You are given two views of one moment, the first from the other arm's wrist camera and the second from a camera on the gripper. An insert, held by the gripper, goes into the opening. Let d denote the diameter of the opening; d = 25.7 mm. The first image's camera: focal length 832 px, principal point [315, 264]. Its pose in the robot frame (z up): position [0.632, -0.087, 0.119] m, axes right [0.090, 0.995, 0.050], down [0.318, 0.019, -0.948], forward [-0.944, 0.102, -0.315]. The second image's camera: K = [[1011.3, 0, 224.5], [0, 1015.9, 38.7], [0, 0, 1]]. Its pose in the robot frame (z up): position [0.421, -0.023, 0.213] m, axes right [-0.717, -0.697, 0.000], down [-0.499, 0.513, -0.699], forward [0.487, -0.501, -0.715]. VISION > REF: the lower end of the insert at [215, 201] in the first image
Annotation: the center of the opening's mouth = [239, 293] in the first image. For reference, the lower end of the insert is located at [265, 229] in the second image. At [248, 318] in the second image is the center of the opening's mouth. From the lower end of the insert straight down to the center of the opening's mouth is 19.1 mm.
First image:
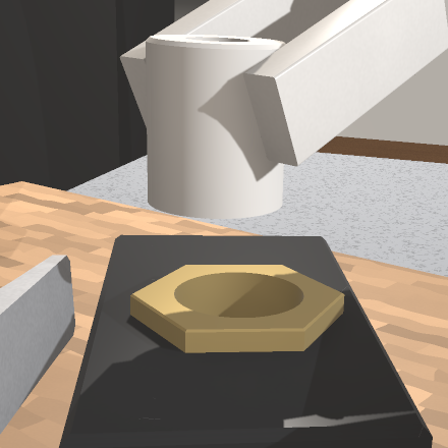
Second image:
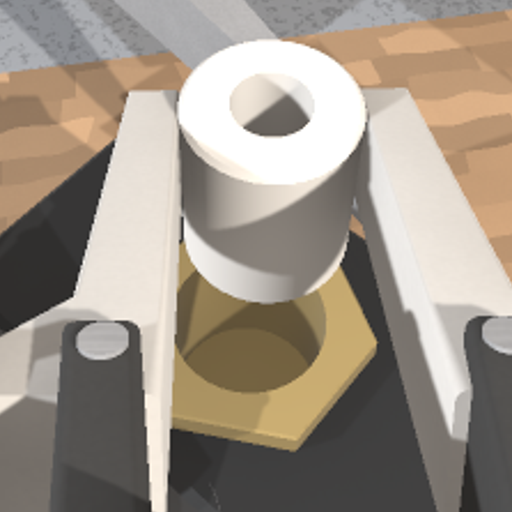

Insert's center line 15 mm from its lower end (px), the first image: [216, 121]
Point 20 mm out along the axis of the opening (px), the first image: [241, 195]
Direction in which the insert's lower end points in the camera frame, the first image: [-0.05, 0.95, 0.31]
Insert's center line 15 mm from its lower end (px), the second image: [268, 170]
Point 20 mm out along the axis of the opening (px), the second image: [250, 251]
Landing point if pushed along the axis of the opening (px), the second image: [262, 293]
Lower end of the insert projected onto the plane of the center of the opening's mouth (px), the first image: [214, 295]

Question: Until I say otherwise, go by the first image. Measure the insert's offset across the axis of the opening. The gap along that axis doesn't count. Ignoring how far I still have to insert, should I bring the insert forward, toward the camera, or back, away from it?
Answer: I should bring it back.

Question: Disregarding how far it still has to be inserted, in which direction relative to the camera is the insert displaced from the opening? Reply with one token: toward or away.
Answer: toward

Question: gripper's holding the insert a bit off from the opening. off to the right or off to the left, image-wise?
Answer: to the left

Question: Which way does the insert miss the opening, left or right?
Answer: left

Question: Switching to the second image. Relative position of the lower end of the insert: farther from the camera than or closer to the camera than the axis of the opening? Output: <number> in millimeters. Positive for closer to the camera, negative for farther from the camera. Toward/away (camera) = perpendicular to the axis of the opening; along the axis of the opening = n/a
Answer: -5
